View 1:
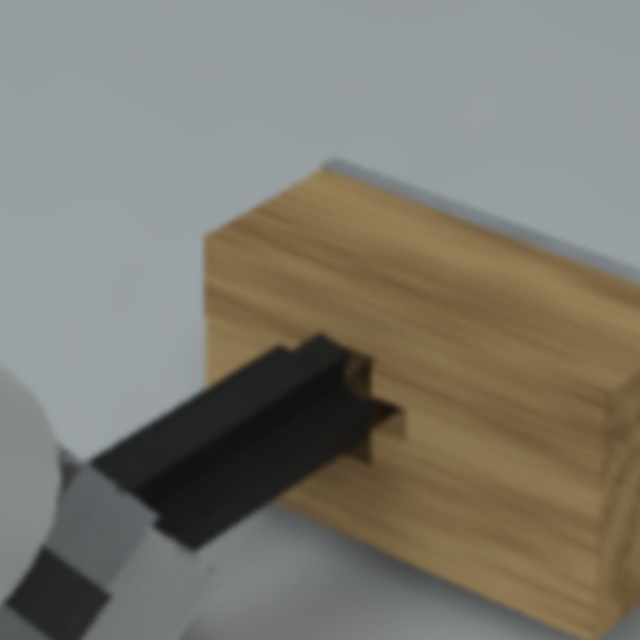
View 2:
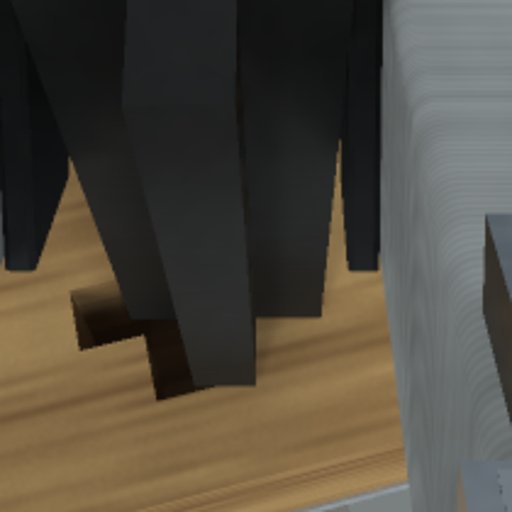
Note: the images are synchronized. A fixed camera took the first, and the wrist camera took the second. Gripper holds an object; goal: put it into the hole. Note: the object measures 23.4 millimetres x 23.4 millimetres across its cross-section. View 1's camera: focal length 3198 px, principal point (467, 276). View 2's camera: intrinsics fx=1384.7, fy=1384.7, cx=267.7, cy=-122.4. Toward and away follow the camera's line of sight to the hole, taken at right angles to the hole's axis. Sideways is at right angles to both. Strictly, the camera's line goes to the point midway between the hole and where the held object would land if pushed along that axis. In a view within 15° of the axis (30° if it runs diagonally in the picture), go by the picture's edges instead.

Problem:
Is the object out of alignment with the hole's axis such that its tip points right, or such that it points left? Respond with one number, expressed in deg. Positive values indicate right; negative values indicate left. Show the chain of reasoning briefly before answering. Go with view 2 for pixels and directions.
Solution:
Tip at (226, 288)
50 mm back along its center line: (208, 148)
If it were straight, that would be at (205, 144)
The difference has a component of 2.1 px right
At about 10.66 px/mm, that's 2.1 / 10.66 = 0.2 mm
Its rear end leans asin(0.2 / 50) = 0° that way
=> 0
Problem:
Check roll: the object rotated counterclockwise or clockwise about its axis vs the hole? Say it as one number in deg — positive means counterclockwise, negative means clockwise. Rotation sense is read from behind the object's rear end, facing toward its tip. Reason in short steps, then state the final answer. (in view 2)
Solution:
Across its tip, its midline runs from (132, 289) to (320, 287)
Matched to the hole, that would run from (134, 311) to (317, 266)
So it's rolled about 13° clockwise
=> -13
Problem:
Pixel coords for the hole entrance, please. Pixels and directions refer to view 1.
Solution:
(356, 405)
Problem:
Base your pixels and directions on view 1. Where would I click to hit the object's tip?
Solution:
(324, 390)
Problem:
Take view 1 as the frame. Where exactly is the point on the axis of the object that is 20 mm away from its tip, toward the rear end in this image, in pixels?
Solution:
(254, 434)
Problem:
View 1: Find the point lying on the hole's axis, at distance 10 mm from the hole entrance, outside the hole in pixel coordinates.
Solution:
(322, 428)
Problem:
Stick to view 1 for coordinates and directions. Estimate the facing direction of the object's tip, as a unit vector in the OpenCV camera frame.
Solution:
[0.59, -0.37, 0.71]
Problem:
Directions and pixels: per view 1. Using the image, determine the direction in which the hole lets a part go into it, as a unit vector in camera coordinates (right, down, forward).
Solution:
[0.59, -0.38, 0.71]
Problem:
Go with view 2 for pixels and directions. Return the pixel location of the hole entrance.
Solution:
(168, 297)
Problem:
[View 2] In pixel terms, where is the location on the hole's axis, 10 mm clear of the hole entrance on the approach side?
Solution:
(161, 275)
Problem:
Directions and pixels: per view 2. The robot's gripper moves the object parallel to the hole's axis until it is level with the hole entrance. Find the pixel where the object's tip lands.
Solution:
(226, 289)
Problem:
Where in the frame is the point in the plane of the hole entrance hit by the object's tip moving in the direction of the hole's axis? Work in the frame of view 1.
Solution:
(325, 389)
